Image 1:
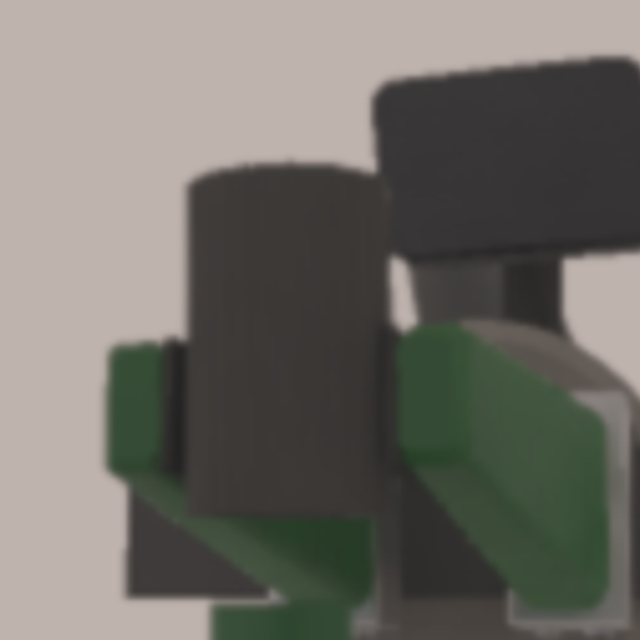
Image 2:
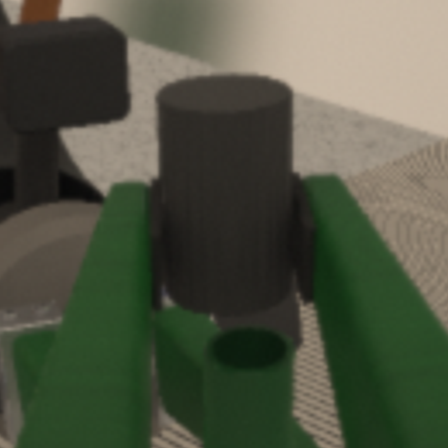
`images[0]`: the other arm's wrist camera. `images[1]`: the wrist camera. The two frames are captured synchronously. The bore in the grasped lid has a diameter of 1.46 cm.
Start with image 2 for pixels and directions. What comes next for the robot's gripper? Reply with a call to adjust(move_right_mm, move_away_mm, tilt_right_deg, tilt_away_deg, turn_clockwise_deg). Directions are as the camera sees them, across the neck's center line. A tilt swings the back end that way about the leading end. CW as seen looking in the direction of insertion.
adjust(3.0, -5.4, 1, -2, 0)
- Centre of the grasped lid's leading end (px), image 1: (291, 516)
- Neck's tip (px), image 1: (280, 601)
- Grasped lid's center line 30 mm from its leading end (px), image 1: (287, 189)
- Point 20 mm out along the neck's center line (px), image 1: (280, 390)
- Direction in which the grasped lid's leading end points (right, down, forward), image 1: [0.01, 1.00, 0.00]
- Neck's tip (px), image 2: (249, 348)
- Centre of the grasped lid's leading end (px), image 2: (228, 285)
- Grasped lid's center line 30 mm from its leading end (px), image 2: (224, 92)
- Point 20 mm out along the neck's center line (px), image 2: (249, 228)
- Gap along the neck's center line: 8 mm
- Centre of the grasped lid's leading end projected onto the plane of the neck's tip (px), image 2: (229, 328)
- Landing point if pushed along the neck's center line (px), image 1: (291, 602)
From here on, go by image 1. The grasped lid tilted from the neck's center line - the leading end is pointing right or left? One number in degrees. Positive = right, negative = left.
+0.2
